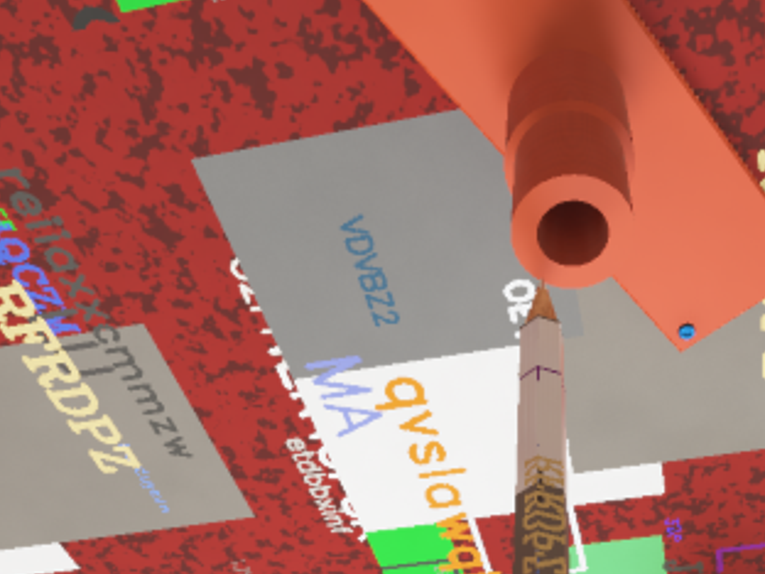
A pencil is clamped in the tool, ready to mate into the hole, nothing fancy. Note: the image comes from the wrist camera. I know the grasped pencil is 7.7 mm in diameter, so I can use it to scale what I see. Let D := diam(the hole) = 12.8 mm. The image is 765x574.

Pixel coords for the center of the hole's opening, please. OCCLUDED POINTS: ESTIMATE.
[572, 234]
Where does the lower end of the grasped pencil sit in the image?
[541, 280]
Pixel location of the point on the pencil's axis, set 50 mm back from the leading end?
[541, 466]
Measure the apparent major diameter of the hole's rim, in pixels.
73 px
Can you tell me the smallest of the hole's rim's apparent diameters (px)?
66 px
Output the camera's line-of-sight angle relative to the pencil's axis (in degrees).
31°
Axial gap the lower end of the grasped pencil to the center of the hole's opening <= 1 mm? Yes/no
yes
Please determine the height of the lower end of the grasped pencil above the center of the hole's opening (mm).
0 mm
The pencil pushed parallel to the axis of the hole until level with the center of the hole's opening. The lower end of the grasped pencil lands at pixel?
[541, 280]
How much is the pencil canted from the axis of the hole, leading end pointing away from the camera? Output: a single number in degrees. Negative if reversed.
0
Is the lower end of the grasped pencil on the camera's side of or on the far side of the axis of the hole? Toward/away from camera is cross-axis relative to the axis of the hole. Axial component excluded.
far side
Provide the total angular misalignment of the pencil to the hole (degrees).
0°
